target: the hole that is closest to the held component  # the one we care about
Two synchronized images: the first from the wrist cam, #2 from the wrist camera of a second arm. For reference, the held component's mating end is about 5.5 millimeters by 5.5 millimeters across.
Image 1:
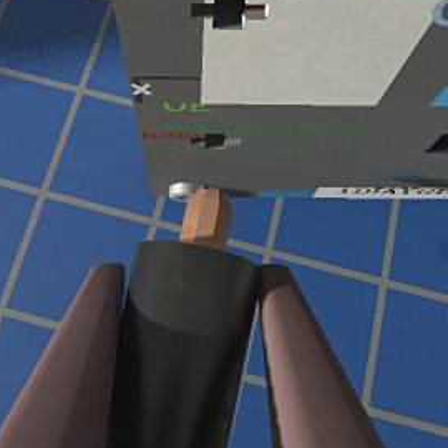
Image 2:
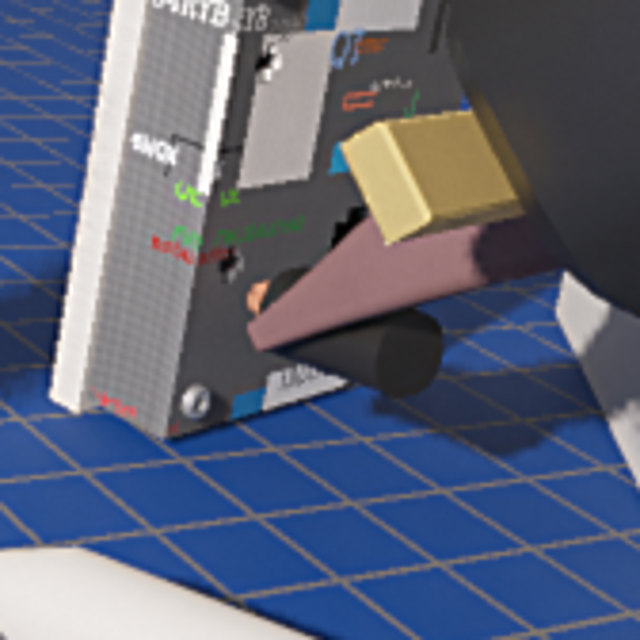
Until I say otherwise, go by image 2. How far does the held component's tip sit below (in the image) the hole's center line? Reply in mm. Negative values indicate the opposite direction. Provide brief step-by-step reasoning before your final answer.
Tip at (255, 296), hole at (231, 264)
Gap along the axis ≈ 5.5 mm
Pushed straight in, it lands at (226, 283)
Its miss has a component of 19.3 px down in the image
Scale that way ≈ 6.51 px/mm
Offset = 19.3 / 6.51 = 3.0 mm
Final answer: 3.0
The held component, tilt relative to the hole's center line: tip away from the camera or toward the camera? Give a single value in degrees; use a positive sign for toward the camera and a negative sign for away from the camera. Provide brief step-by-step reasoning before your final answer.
Tip at (255, 296)
30 mm back along its center line: (402, 352)
If it were straight, that would be at (425, 370)
The difference has a component of 22.7 px toward the camera
At about 3.41 px/mm, that's 22.7 / 3.41 = 6.7 mm
Its rear end leans asin(6.7 / 30) = 13° that way, so its tip points away from the camera
Final answer: -13
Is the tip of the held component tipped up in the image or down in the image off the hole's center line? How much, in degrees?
Down, 2°
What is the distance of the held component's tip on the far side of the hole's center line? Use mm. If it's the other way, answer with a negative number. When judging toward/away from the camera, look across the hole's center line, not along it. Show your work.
Image 2: tip at (255, 296), hole at (231, 264)
Image 1: tip at (213, 193), hole at (215, 141)
Let g be the gap along the axis, d the offset away from image 2's camera, and s the offset downward in image 2
s ≈ 3.0 mm
In image 2 it looks 5.2 mm out along the axis: 0.84 g + 0.55 d = 5.2
In image 1 it looks -0.3 mm across the axis (right is positive): 0.92 d - 0.39 s = -0.3
Solving: g = 5.6 mm, d = 0.9 mm
Final answer: 0.9
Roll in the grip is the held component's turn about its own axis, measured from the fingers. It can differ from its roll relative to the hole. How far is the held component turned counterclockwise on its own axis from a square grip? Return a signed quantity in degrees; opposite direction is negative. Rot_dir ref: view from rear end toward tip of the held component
-1
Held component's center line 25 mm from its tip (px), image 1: (167, 415)
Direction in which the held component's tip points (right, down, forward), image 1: [0.19, -0.85, 0.49]
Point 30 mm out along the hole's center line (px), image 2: (397, 335)
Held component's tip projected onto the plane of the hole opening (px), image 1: (213, 149)
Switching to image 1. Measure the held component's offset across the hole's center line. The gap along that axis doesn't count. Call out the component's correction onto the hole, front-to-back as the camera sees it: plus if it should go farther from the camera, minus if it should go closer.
-3.1 mm
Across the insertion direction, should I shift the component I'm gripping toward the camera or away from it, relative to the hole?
I should shift it toward the camera.
